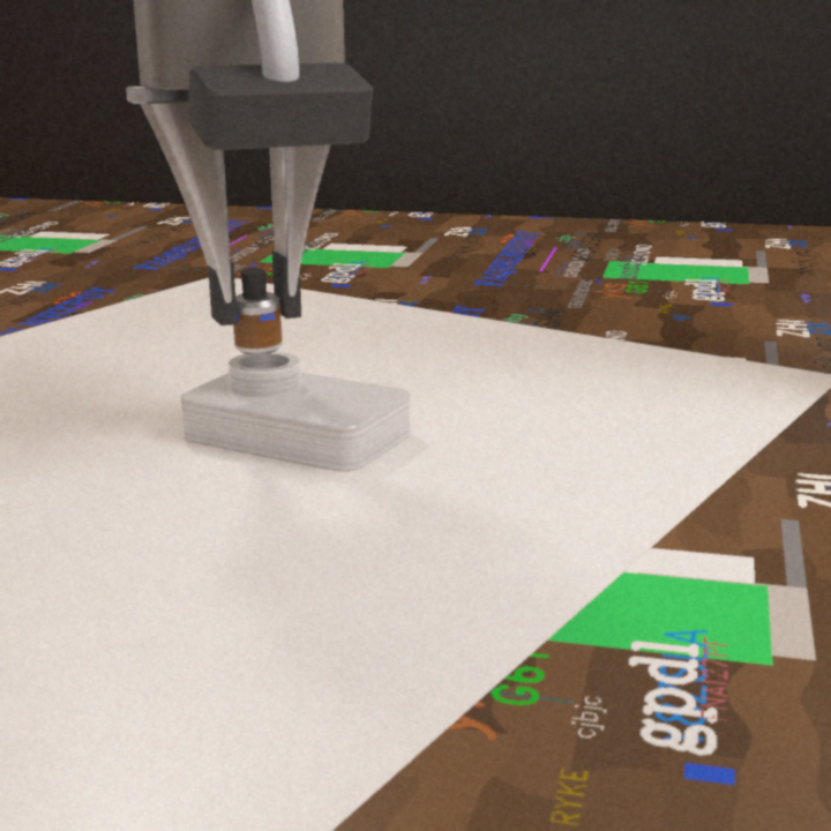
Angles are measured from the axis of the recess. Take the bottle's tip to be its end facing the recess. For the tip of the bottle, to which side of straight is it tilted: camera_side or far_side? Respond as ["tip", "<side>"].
["tip", "far_side"]
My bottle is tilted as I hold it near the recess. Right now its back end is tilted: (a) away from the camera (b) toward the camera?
b
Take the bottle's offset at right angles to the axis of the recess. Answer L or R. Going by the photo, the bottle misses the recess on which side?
L
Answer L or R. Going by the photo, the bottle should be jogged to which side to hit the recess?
R
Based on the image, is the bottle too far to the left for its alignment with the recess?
Yes
